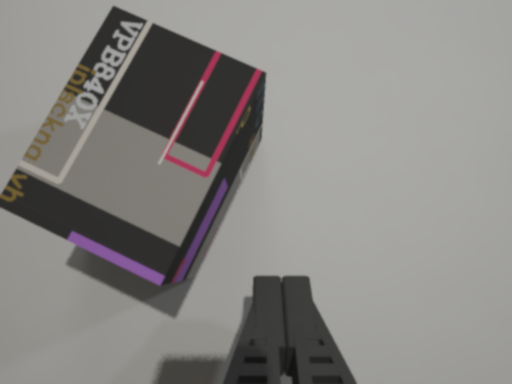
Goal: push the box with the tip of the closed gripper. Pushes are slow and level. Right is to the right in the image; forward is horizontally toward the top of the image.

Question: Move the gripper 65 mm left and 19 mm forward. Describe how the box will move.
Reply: It slides, and turns clockwise by about 45° (seen from above).

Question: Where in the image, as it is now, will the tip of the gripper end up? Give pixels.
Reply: (103, 237)

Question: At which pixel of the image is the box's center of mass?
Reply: (160, 164)

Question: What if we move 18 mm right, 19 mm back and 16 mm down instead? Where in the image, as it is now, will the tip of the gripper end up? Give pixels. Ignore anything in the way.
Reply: (325, 338)
